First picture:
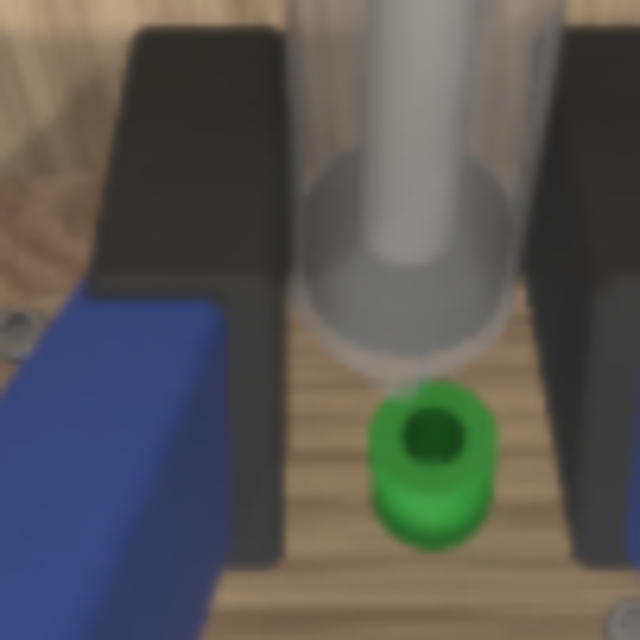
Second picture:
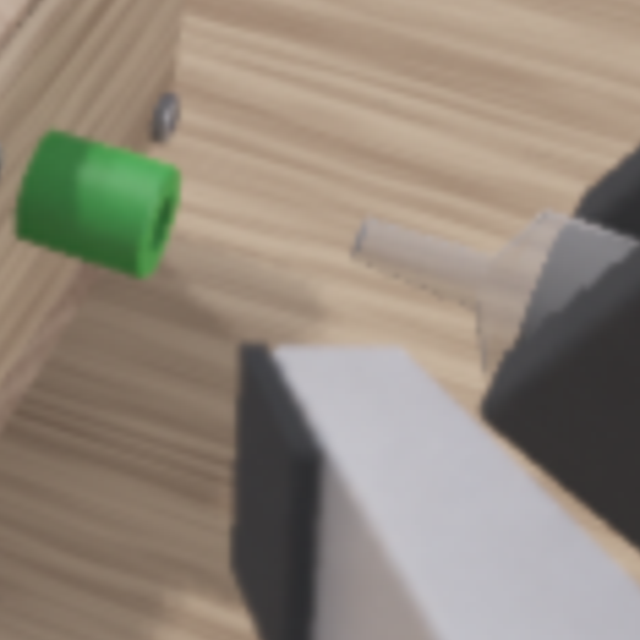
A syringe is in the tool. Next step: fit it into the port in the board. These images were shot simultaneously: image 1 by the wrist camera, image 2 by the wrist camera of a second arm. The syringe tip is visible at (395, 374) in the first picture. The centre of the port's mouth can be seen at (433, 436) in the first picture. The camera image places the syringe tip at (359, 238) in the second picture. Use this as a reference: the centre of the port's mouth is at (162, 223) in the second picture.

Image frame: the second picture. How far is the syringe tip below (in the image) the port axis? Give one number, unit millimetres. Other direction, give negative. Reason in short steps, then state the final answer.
Tip at (359, 238), port at (162, 223)
Gap along the axis ≈ 18.7 mm
Pushed straight in, it lands at (177, 183)
Its miss has a component of 43.1 px up in the image
Scale that way ≈ 10.02 px/mm
Offset = 43.1 / 10.02 = 4.3 mm
=> -4.3
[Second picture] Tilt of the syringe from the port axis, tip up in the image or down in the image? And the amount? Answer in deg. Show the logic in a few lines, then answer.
Tip at (359, 238)
10 mm back along its center line: (459, 274)
If it were straight, that would be at (461, 269)
The difference has a component of 4.9 px down in the image
At about 10.44 px/mm, that's 4.9 / 10.44 = 0.5 mm
Its rear end leans asin(0.5 / 10) = 3° that way, so its tip points up in the image
=> Up, 3°
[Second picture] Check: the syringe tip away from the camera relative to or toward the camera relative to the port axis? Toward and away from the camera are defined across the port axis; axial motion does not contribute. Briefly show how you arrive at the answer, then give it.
The second picture: tip at (359, 238), port at (162, 223)
The first picture: tip at (395, 374), port at (433, 436)
Let g be the gap along the axis, d the offset away from the second picture's camera, and s the offset downward in the second picture
s ≈ -4.3 mm
In the second picture it looks 18.5 mm out along the axis: 0.98 g + 0.21 d = 18.5
In the first picture it looks -3.3 mm across the axis (right is positive): -0.83 d + 0.56 s = -3.3
Solving: g = 18.6 mm, d = 1.1 mm
=> Away
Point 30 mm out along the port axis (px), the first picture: (438, 278)
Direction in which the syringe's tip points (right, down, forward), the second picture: [-0.87, -0.32, 0.37]
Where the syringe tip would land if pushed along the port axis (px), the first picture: (396, 464)
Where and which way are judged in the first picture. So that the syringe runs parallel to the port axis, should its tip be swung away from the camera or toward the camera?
Away
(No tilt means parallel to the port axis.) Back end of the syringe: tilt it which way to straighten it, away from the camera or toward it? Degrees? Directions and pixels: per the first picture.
Toward the camera, 2°
